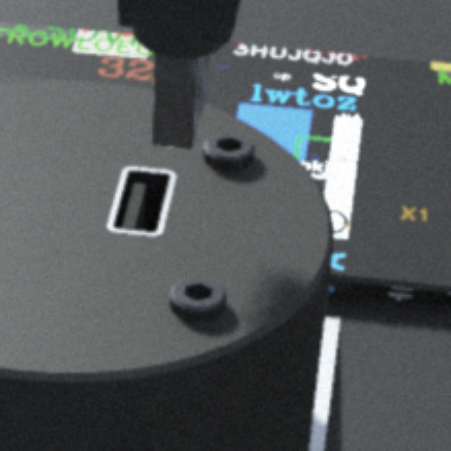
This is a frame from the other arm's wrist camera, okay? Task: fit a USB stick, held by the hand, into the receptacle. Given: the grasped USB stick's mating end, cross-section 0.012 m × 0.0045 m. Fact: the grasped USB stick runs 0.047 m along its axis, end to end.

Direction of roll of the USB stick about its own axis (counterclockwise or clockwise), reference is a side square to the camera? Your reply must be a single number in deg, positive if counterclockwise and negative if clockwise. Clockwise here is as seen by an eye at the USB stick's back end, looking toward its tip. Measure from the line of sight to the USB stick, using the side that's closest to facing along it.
-8
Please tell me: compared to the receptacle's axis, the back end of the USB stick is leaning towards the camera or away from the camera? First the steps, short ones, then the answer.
Tip at [180, 116]
10 mm back along its center line: [184, 37]
If it were straight, that would be at [185, 34]
The difference has a component of 3.4 px towards the camera
At about 4.61 px/mm, that's 3.4 / 4.61 = 0.7 mm
Its back end leans asin(0.7 / 10) = 4° that way, so its tip points away from the camera
Final answer: Towards
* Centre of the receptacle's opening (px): [142, 200]
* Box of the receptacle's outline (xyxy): [111, 169, 171, 233]
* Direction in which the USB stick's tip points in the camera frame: [0.00, 0.69, 0.73]
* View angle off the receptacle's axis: 57°
